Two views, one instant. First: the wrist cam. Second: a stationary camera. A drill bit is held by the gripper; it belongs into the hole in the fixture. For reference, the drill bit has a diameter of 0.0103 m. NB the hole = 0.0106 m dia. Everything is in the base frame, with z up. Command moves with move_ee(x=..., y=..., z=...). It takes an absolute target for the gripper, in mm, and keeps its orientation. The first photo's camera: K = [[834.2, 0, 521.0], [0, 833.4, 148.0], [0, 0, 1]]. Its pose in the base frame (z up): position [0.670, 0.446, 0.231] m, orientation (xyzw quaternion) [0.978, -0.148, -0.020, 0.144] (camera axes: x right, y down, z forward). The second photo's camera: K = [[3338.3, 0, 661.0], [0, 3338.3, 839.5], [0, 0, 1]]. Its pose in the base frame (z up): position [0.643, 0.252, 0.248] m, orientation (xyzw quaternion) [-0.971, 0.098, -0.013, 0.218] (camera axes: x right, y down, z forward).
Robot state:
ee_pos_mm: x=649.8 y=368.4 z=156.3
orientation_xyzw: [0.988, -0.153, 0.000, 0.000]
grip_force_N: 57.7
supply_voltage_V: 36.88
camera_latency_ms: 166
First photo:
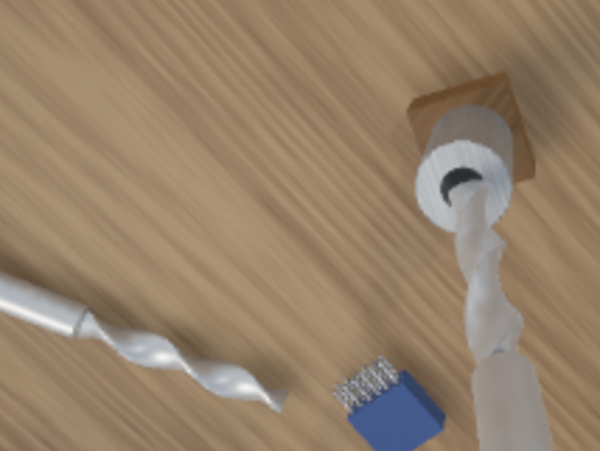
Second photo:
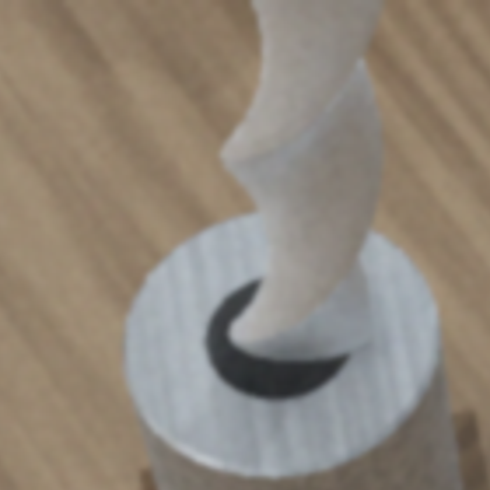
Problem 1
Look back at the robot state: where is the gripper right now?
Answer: x=649.8 y=368.4 z=156.3
